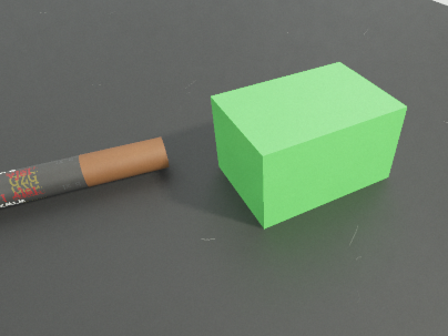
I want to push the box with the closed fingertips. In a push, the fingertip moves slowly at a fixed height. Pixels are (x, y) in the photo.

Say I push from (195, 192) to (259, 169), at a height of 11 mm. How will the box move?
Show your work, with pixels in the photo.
In the photo, it goes mostly right.
The center of mass is at (304, 139). Projected to the push's height, it's at (303, 154).
The push's line passes through the center of mass.
Pushing right, through the center of mass, slides it with almost no turn.
Answer: It slides along with almost no turn.
